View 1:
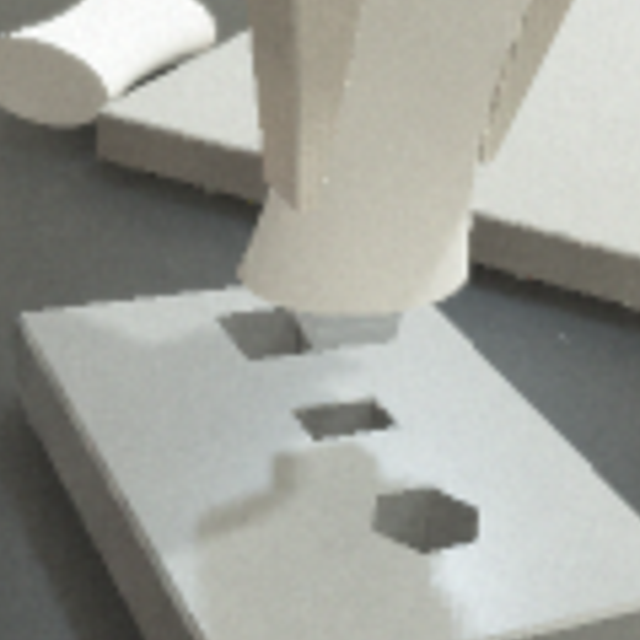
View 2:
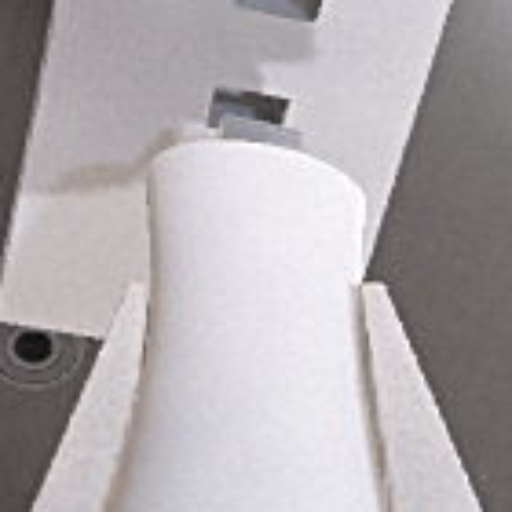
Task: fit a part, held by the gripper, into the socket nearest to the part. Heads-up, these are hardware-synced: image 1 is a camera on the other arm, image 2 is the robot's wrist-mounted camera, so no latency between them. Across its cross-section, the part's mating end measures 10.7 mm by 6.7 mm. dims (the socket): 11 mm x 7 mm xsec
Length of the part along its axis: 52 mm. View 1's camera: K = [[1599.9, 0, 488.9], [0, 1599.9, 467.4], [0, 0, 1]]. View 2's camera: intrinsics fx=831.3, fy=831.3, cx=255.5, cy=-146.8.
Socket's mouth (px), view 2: [246, 114]
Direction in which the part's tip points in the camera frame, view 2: [0.00, -0.43, 0.90]
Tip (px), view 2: [255, 139]
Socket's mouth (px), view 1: [344, 417]
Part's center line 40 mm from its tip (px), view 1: [408, 31]

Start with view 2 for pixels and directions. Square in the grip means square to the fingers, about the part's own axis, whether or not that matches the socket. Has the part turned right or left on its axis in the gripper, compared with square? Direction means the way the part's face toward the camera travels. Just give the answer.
Right
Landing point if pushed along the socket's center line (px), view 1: [337, 405]
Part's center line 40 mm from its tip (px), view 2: [255, 464]

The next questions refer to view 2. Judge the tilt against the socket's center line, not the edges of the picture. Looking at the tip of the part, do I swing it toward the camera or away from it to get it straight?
Away

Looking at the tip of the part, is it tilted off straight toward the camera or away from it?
Toward

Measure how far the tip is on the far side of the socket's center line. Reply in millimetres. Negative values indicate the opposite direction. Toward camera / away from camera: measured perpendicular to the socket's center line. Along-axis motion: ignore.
-2.6
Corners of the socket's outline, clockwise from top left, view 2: [216, 85], [288, 100], [277, 141], [205, 127]

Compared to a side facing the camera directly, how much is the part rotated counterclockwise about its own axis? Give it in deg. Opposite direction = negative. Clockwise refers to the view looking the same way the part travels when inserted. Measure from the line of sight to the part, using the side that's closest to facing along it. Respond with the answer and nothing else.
-15.1

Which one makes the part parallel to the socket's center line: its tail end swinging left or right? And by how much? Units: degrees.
Right, 2.8°

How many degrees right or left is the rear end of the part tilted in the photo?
2.8° left.
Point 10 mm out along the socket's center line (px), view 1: [351, 346]
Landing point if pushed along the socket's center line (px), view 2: [253, 97]
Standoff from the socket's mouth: 10.7 mm
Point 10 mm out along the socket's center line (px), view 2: [248, 154]
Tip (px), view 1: [343, 329]
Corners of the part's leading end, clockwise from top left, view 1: [295, 316], [372, 308], [392, 342], [313, 351]
